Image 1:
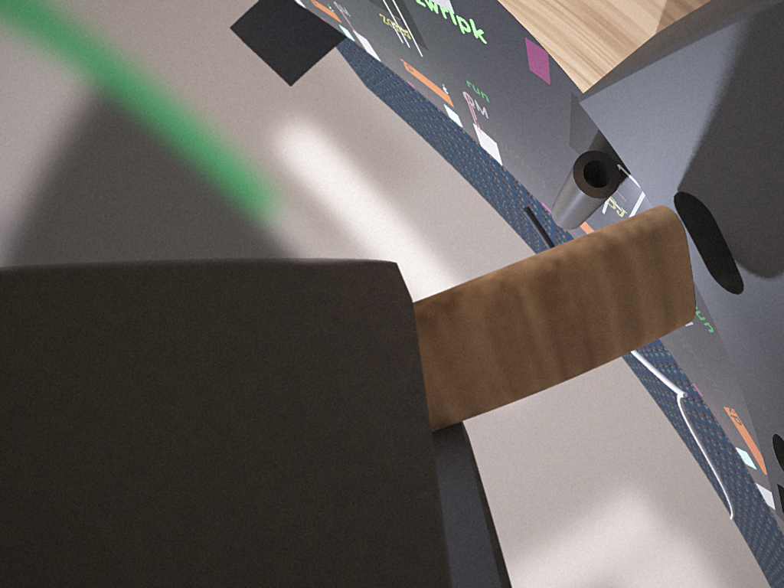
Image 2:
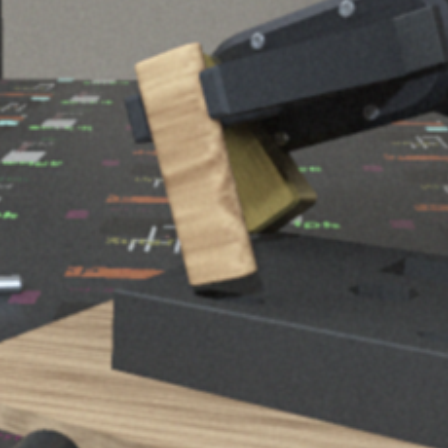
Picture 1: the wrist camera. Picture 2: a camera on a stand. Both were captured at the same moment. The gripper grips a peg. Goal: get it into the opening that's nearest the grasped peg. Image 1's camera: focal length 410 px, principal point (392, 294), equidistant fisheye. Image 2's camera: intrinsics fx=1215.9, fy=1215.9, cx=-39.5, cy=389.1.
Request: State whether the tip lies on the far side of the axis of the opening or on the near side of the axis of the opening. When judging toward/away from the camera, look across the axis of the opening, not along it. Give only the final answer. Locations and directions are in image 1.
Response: far side
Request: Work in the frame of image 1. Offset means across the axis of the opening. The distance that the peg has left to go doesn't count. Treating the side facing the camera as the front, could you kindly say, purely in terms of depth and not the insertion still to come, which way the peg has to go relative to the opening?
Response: Toward the front
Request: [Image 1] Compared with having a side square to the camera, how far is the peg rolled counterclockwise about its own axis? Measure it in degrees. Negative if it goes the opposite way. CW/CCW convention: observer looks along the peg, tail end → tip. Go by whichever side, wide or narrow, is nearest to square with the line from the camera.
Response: -26.6
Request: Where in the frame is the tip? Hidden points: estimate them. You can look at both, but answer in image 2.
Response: (223, 278)
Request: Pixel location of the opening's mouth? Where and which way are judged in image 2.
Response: (228, 297)
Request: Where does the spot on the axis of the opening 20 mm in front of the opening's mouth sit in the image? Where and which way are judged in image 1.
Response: (634, 322)
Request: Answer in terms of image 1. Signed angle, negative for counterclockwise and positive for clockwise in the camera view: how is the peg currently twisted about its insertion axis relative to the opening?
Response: 4.0°
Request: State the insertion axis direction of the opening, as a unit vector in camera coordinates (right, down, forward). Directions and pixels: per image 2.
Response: [0.02, 0.94, 0.34]
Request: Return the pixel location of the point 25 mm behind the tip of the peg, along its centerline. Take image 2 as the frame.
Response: (202, 196)
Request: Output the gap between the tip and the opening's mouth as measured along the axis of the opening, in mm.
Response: 6.3
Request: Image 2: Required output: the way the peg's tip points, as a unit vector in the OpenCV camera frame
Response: [0.27, 0.95, 0.12]
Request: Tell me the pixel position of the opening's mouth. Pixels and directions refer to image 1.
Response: (710, 245)
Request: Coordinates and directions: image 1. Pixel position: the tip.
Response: (677, 264)
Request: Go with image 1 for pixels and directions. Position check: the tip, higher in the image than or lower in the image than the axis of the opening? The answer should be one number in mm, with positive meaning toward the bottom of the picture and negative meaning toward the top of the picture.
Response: -1.9
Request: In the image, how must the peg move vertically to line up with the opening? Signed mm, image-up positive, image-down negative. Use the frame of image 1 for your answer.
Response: -1.9 mm
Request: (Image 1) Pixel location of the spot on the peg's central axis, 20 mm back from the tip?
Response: (582, 307)
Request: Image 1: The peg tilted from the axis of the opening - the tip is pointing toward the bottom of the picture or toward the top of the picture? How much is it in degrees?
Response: 16.6° down
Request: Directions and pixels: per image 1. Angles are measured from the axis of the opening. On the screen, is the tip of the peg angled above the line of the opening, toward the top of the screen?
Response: No
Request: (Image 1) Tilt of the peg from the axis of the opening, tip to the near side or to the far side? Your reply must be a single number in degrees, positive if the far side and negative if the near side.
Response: 10.4
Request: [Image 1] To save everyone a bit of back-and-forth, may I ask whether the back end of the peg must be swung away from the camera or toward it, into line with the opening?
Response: Away
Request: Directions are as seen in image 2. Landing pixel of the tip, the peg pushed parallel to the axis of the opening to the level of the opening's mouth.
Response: (222, 299)
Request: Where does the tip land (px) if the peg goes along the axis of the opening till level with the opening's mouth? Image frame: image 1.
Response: (699, 242)
